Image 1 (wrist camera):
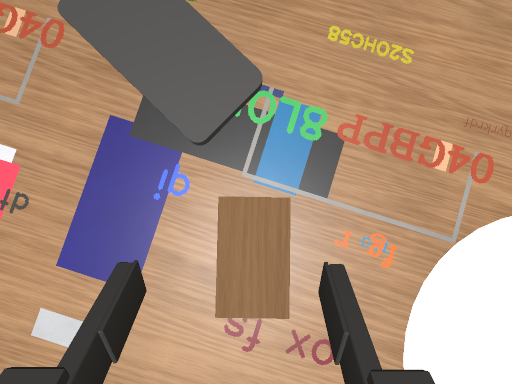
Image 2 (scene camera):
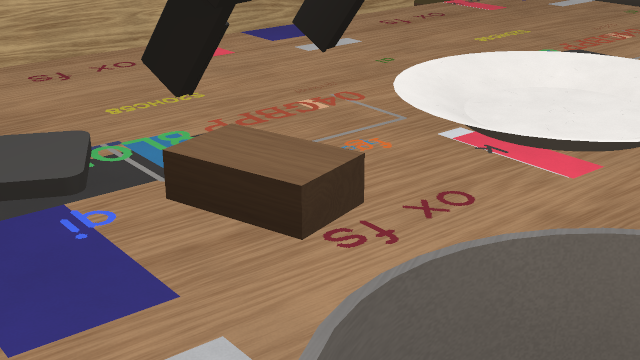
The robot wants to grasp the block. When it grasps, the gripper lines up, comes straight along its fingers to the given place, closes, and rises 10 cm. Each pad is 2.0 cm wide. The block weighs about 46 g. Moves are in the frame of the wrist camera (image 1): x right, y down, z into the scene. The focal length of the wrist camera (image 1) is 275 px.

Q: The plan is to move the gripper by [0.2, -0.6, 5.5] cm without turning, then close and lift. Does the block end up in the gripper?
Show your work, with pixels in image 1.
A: Open fingertips: [180, 240] and [304, 241]
Their height above the table: 1.2 cm
Way in: clear.
The fingers overlap it by 2.1 cm from their tips.
Width at the pads: 4.4 cm
Once gripped, the pads press on it head-on.
Weight: about 46 g
Center of mass: [253, 253]
The pads can hold that.
Answer: Yes.
